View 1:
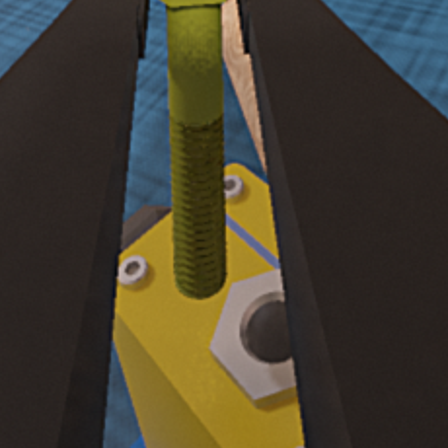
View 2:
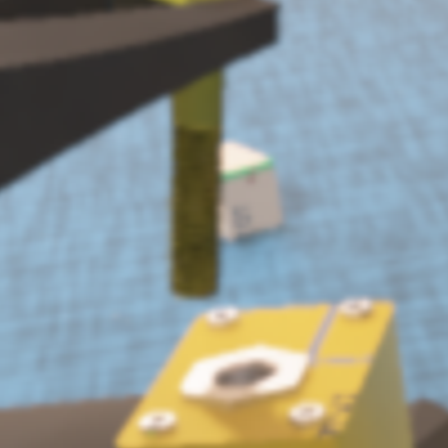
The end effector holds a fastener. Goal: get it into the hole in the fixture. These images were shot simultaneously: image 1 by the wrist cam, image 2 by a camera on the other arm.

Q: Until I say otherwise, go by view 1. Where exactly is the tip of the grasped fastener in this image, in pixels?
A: (200, 277)
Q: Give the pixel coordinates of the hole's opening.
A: (274, 326)
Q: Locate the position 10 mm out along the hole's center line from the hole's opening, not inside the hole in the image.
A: (262, 273)
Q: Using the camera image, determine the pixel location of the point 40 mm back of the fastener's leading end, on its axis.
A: (194, 20)
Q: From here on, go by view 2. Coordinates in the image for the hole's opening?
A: (245, 373)
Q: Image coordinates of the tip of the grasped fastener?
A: (194, 290)
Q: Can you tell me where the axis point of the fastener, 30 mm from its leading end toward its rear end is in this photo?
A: (197, 98)
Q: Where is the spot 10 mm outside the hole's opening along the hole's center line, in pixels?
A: (234, 310)
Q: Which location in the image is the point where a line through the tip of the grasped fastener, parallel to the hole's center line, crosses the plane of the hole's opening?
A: (207, 362)
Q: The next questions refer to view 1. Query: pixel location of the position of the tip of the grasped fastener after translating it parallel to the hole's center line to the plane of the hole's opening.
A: (216, 339)
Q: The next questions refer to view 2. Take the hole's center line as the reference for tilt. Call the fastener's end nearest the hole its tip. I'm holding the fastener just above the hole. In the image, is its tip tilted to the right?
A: No
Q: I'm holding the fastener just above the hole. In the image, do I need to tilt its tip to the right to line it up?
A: Yes
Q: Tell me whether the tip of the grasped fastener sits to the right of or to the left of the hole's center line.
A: left
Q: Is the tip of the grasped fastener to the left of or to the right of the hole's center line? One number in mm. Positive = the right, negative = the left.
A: -5.4
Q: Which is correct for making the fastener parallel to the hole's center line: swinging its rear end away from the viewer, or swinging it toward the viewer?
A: away
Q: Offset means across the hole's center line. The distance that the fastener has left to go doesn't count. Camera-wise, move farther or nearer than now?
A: Nearer
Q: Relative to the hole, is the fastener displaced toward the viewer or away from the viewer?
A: Away from the viewer
